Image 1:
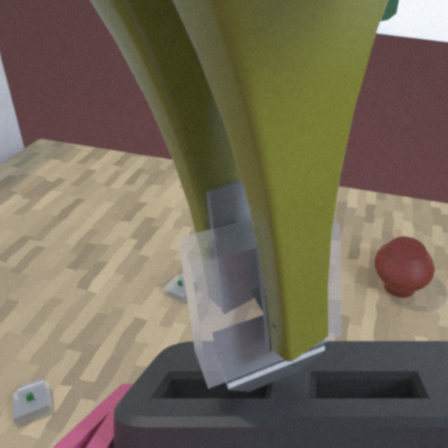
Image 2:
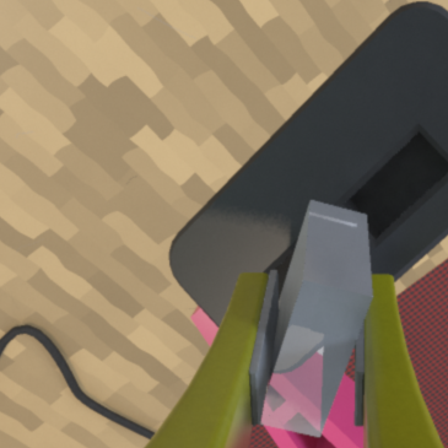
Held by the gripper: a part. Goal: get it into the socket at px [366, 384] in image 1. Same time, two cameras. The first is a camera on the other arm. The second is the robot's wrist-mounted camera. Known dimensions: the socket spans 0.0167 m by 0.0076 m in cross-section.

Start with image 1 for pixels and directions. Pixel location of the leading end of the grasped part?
[271, 371]
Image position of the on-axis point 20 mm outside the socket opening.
[366, 262]
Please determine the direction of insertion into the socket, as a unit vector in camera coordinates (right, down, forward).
[0.00, 1.00, -0.01]
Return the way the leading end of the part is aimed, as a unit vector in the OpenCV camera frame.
[0.03, 0.94, 0.34]
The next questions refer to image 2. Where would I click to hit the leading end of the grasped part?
[318, 251]
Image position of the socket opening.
[395, 187]
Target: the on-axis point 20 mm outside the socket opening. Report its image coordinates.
[370, 212]
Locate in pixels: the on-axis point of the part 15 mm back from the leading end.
[315, 306]
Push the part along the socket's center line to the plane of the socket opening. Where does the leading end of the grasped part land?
[321, 248]
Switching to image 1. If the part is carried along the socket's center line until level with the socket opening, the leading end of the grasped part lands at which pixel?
[271, 381]
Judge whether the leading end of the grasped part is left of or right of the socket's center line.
Left
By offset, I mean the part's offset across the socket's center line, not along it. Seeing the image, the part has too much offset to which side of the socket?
The left
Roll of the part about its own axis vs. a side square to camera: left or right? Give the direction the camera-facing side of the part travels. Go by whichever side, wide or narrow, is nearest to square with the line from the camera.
Right
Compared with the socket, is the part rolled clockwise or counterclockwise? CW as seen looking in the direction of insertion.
Counterclockwise
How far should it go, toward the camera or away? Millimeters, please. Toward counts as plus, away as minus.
+1 mm
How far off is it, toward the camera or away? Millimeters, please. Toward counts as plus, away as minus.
-1 mm
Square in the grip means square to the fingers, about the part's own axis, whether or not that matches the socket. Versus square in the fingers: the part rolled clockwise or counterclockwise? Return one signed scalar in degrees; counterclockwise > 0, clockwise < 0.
-16
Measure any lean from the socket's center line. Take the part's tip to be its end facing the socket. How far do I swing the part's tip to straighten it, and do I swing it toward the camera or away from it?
21°, toward the camera
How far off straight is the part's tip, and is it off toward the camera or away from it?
21°, away from the camera
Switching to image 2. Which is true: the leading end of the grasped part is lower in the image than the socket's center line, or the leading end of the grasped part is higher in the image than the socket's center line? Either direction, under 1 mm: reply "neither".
Lower
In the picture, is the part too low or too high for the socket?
It's too low in the picture.
